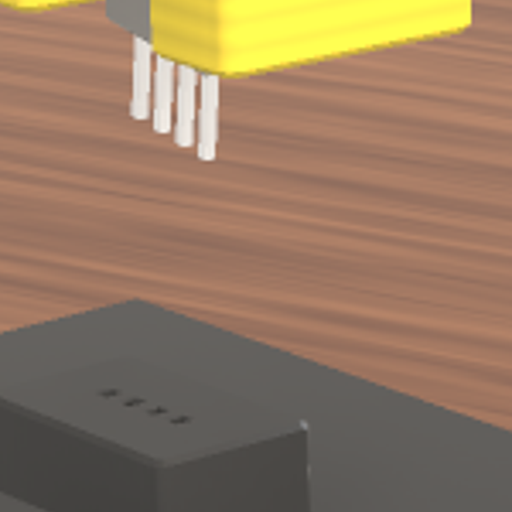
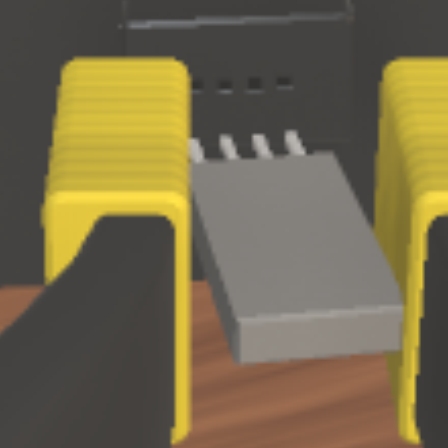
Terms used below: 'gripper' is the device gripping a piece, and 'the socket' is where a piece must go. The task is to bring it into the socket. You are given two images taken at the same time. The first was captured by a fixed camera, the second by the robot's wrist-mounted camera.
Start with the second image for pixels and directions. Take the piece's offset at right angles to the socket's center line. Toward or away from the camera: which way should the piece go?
Away from the camera
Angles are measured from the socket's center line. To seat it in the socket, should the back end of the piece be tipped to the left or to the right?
left
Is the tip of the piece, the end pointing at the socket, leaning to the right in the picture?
No
